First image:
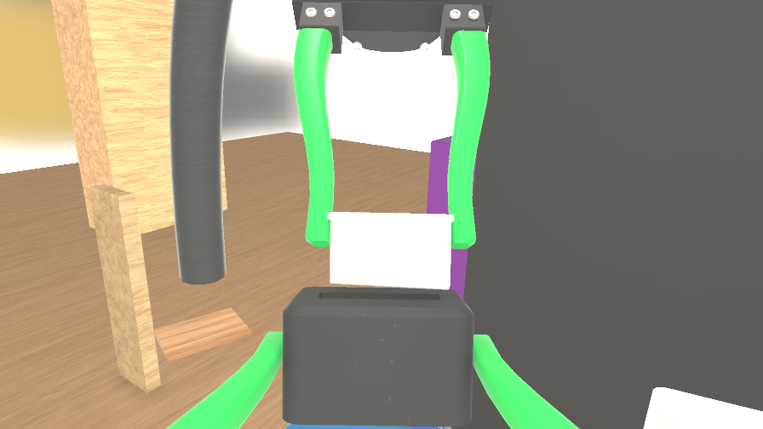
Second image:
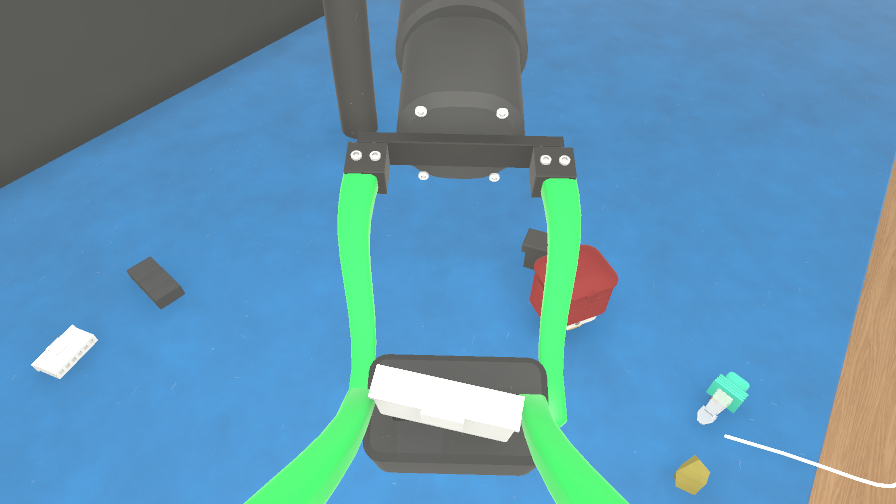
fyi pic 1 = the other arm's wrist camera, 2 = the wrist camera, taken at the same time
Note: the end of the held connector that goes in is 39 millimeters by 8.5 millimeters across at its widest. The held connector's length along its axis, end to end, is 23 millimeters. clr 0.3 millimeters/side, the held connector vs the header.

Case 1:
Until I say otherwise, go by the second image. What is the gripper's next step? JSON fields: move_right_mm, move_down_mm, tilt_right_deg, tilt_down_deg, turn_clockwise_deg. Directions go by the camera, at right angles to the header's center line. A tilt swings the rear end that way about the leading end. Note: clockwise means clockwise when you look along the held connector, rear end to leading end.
{"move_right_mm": 3.4, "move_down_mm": -2.6, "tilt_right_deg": 0, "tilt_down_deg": 0, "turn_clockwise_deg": -11}

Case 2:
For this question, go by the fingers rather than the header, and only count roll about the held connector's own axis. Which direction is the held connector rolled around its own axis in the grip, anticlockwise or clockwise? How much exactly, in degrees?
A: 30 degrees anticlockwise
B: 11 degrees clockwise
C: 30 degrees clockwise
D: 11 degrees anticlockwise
B

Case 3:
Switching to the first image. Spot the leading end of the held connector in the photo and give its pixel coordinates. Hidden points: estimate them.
(389, 284)

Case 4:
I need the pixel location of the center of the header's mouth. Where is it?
(379, 296)

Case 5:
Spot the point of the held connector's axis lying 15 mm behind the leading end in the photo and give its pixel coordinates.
(390, 239)

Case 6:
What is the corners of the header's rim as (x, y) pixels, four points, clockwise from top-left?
(320, 292), (439, 294), (442, 300), (316, 298)

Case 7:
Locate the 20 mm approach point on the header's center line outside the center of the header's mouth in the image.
(380, 234)

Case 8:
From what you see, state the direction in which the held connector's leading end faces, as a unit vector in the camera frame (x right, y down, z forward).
[-0.01, 1.00, 0.05]

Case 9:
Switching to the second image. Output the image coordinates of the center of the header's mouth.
(456, 407)

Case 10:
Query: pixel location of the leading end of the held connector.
(445, 413)

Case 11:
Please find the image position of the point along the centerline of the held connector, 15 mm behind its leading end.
(446, 403)

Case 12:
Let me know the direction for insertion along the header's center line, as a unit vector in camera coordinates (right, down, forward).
[-0.01, 0.45, 0.89]

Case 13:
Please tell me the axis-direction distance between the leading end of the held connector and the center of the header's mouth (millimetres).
3.3 mm

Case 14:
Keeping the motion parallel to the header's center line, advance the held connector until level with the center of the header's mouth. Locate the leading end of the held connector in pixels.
(445, 415)

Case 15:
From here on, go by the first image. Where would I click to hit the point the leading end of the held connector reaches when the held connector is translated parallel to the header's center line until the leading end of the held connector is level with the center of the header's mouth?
(389, 294)

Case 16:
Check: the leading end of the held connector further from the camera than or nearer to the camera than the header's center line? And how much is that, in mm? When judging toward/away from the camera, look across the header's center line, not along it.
Further, 2.7 mm

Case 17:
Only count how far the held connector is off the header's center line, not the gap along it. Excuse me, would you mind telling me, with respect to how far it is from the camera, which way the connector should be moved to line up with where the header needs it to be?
Nearer the camera
